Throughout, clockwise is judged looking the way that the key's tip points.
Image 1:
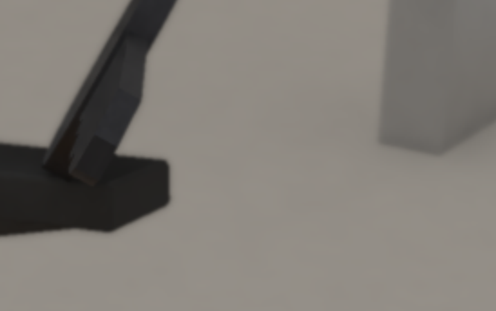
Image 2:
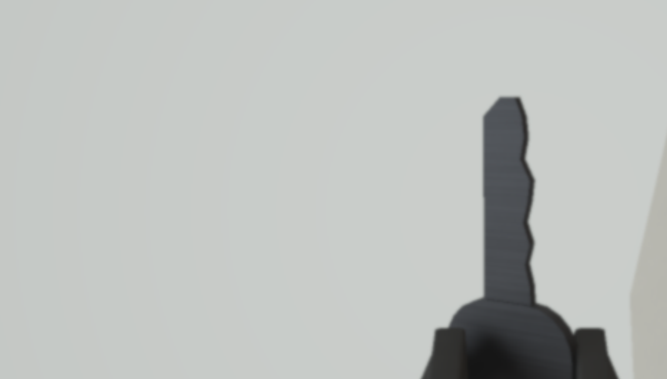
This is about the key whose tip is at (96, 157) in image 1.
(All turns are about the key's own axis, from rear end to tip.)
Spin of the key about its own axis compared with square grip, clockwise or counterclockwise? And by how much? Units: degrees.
Counterclockwise, 30°
